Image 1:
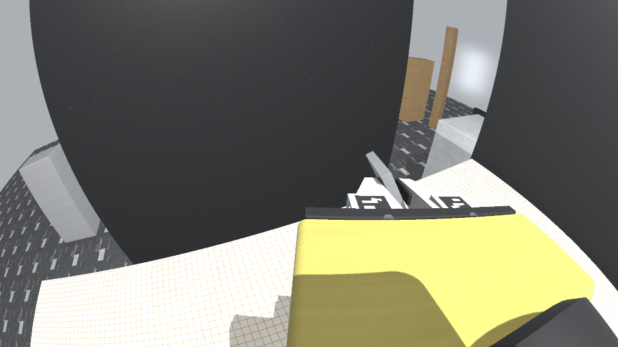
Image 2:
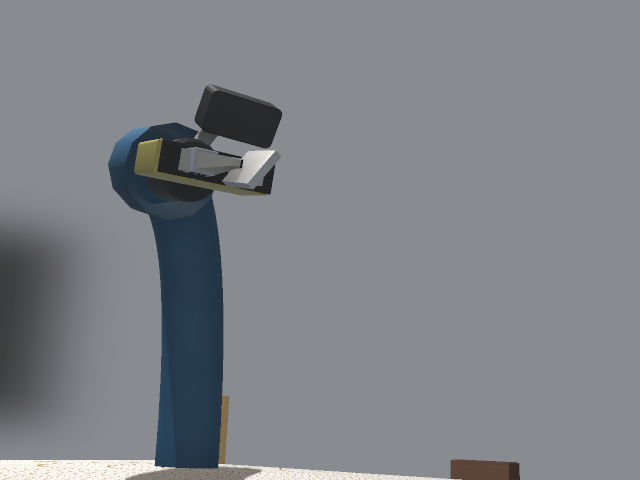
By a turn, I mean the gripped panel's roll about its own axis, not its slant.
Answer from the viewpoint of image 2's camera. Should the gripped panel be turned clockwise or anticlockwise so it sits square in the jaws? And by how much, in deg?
Anticlockwise, 31.4°
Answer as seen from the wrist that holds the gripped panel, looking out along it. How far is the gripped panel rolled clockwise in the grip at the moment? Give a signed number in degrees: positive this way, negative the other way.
-31.4
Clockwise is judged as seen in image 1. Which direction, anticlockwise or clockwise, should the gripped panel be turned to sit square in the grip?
Clockwise
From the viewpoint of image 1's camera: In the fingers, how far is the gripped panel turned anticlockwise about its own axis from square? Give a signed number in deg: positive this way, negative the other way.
31.4
